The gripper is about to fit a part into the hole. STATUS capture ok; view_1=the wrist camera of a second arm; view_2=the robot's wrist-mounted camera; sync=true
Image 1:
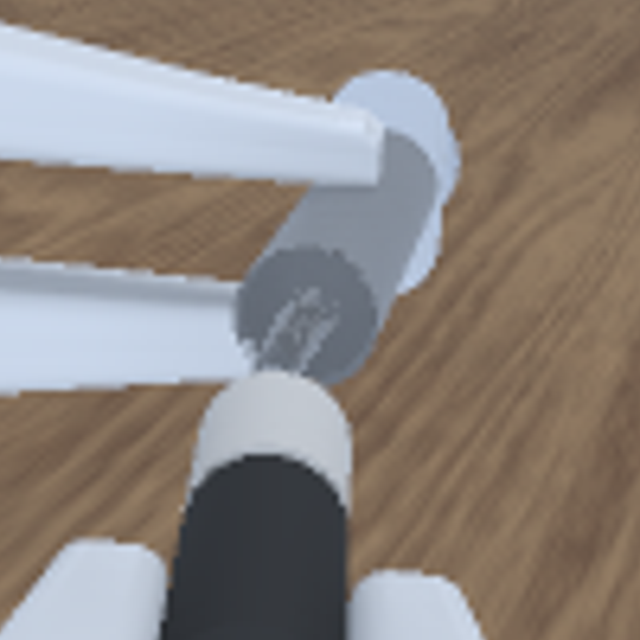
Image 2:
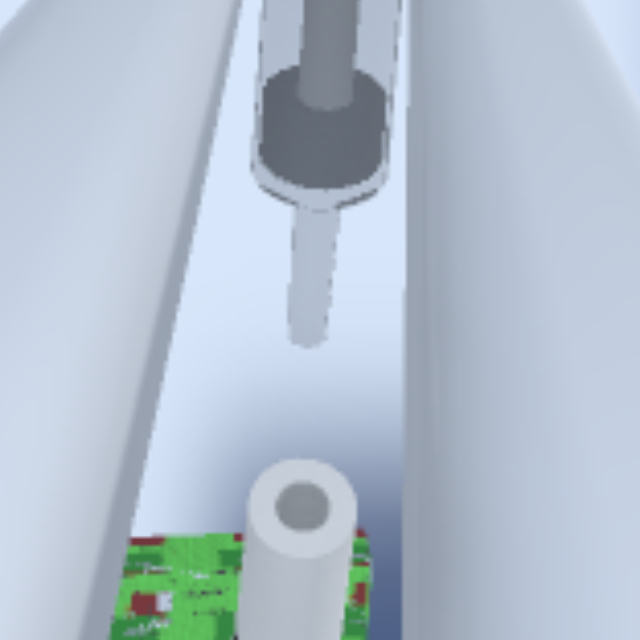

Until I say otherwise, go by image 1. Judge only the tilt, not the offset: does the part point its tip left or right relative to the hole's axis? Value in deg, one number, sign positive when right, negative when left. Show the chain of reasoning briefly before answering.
Tip at (275, 371)
50 mm back along its center line: (348, 242)
If it were straight, that would be at (292, 221)
The difference has a component of 58.3 px right
At about 9.6 px/mm, that's 58.3 / 9.6 = 6.1 mm
Its rear end leans asin(6.1 / 50) = 7° that way, so its tip points left
So: -7

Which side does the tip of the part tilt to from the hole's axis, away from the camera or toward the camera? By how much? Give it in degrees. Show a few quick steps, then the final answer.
Tip at (275, 371)
50 mm back along its center line: (348, 242)
If it were straight, that would be at (292, 221)
The difference has a component of 14.2 px away from the camera
At about 9.33 px/mm, that's 14.2 / 9.33 = 1.5 mm
Its rear end leans asin(1.5 / 50) = 2° that way, so its tip points toward the camera
So: toward, 2 deg

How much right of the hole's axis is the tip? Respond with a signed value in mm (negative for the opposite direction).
-0.6

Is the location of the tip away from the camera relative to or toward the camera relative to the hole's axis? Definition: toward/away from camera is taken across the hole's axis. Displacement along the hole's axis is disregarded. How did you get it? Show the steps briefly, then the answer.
Image 1: tip at (275, 371), hole at (274, 444)
Image 2: tip at (307, 334), hole at (302, 506)
Let g be the gap along the axis, d the offset away from image 1's camera, and s the offset to the right in image 1
s ≈ -0.6 mm
In image 1 it looks 5.9 mm out along the axis: 0.34 g - 0.94 d = 5.9
In image 2 it looks 13.9 mm out along the axis: 0.66 g - 0.04 d + 0.75 s = 13.9
Solving: g = 21.8 mm, d = 1.6 mm
So: away

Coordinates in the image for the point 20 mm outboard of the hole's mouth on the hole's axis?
(283, 360)

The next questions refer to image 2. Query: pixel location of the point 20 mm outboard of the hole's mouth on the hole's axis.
(321, 346)

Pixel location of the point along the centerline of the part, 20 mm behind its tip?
(321, 145)

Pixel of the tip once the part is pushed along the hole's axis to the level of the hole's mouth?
(287, 510)

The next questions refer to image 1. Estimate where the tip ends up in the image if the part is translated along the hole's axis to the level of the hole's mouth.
(264, 464)

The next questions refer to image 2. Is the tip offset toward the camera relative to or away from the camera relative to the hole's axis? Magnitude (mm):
toward, 0.6 mm
